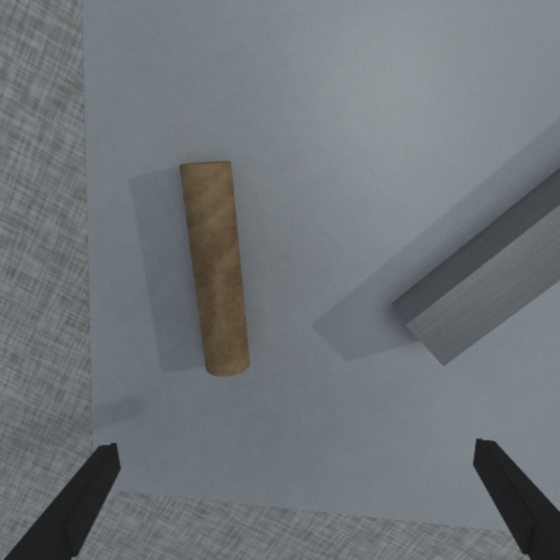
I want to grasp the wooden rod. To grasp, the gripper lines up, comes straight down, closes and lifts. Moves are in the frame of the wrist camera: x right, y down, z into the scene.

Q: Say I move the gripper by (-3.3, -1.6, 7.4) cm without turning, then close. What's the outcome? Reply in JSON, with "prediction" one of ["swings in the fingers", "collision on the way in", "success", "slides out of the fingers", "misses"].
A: {"prediction": "success"}

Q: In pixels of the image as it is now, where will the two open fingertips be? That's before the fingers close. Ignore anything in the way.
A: (106, 358) and (330, 354)
